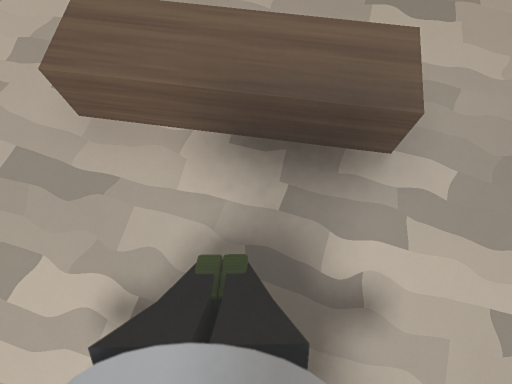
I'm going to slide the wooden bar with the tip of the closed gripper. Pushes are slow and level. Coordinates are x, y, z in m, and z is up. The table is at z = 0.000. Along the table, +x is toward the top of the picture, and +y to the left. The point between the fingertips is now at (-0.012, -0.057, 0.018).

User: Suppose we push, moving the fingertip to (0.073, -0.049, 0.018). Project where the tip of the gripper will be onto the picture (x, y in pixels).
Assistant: (212, 69)

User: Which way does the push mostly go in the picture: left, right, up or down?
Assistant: up

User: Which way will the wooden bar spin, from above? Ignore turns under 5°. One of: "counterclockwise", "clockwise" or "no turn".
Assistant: clockwise

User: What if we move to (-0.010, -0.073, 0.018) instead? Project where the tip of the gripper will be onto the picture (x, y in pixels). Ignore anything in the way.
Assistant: (271, 267)

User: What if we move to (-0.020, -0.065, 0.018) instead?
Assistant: (245, 298)

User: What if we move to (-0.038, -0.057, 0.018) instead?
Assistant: (221, 362)
